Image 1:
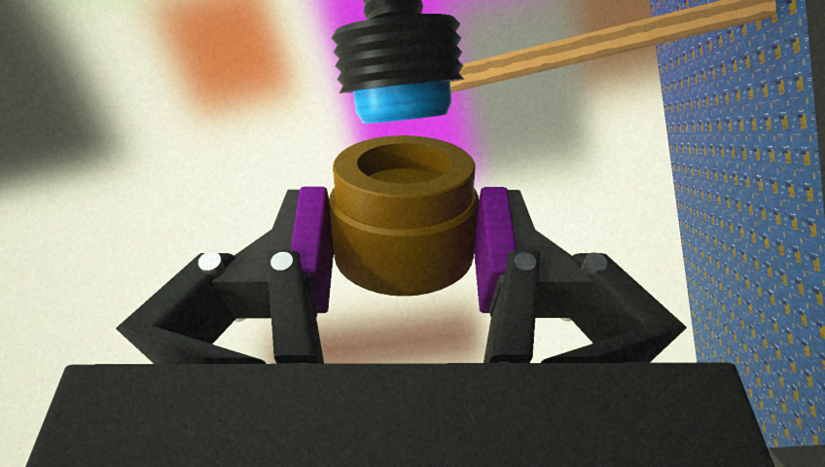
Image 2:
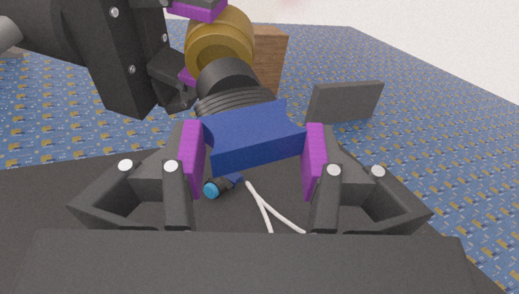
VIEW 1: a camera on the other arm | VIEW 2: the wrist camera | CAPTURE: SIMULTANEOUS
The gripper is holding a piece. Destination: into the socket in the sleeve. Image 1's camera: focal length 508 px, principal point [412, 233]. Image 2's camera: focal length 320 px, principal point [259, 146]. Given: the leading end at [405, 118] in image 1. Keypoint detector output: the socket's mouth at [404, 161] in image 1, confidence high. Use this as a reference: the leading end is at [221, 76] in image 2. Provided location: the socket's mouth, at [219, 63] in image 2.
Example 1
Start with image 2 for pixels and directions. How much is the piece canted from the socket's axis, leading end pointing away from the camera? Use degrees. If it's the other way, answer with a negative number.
8

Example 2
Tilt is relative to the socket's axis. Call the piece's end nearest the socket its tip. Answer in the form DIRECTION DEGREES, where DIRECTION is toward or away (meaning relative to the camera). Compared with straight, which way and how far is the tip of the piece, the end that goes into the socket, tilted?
away 8

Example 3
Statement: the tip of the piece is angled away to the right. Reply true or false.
false

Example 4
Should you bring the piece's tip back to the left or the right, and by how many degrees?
The right, 17°

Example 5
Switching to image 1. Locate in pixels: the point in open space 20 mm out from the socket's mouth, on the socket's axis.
[404, 77]

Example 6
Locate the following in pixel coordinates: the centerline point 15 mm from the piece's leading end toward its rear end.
[397, 49]

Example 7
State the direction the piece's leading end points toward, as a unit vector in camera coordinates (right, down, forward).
[0.10, 0.96, 0.25]

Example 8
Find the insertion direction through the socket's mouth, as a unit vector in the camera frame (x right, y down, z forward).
[-0.01, 0.84, 0.54]

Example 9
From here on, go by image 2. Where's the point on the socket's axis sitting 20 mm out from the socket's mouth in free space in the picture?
[217, 90]

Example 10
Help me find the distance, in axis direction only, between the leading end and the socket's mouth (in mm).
10.1

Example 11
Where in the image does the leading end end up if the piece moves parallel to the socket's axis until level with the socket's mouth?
[222, 64]

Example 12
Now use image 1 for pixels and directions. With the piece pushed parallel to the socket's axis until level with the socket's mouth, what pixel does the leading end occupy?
[404, 158]
